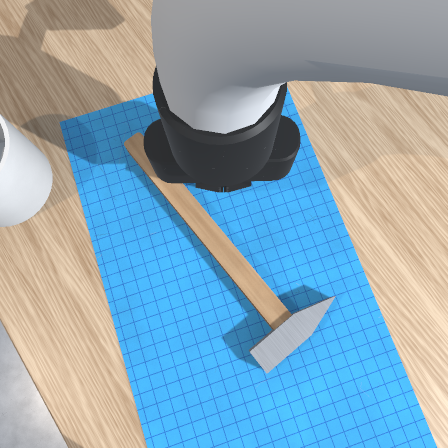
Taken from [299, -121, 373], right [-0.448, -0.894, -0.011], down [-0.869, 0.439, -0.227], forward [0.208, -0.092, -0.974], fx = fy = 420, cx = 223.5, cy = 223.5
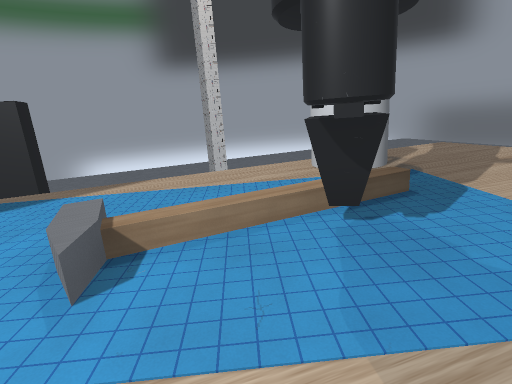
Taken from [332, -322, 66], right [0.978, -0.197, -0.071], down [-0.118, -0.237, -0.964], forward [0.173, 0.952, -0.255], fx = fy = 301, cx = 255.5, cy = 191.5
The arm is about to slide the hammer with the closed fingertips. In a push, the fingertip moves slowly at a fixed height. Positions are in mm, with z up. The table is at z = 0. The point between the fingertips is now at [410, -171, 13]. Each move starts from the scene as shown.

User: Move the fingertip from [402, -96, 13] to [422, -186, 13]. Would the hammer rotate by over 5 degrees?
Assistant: Yes

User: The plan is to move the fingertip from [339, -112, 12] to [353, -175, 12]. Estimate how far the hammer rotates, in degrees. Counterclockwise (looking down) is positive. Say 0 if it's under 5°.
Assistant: -31

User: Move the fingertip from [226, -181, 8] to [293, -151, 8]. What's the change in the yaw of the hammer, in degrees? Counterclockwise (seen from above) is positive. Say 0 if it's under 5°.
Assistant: 0
